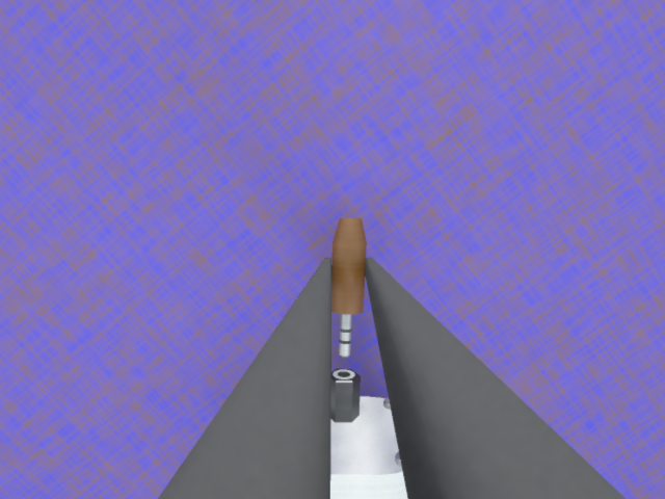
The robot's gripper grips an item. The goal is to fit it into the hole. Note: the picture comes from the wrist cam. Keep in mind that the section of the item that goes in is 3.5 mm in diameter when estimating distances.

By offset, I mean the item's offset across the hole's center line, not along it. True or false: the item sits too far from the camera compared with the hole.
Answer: True
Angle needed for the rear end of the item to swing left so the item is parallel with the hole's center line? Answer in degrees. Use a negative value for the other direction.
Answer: +1
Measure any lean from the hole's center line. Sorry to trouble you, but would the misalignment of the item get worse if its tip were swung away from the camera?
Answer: No
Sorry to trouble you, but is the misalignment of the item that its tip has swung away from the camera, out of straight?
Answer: No
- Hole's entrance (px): (343, 374)
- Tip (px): (344, 355)
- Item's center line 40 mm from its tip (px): (350, 224)
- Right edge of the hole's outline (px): (350, 374)
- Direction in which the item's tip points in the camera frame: [-0.04, 0.99, 0.09]
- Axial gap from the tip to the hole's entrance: 0.005 m
